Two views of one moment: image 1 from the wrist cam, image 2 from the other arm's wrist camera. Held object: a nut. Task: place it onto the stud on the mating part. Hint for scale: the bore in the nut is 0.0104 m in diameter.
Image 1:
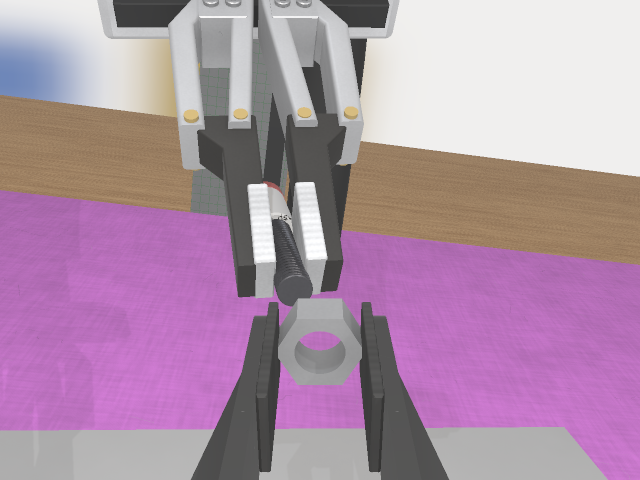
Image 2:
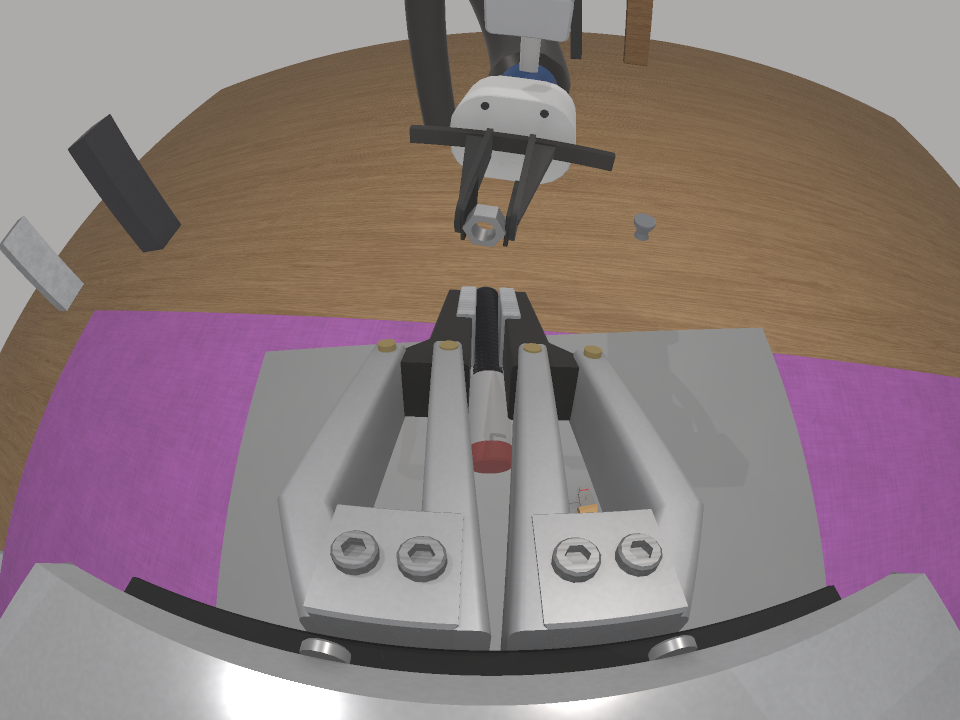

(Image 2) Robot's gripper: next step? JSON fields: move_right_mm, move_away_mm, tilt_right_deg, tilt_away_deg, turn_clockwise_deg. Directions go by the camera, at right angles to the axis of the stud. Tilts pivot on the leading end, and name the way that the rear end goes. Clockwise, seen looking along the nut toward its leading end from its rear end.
{"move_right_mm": 0.0, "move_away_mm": 7.3, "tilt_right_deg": -11, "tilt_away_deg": 0, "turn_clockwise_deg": 0}
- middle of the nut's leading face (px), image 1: (319, 330)
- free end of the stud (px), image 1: (295, 291)
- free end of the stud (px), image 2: (485, 294)
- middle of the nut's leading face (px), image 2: (483, 231)
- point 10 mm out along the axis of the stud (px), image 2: (485, 276)
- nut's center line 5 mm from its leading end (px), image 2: (485, 224)
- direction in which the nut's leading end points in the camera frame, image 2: [-0.18, 0.82, -0.55]
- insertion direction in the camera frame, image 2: [0.01, 0.83, -0.56]
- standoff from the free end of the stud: 30.2 mm
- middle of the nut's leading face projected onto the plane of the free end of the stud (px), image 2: (485, 281)
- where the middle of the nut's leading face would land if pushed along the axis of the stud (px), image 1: (296, 266)
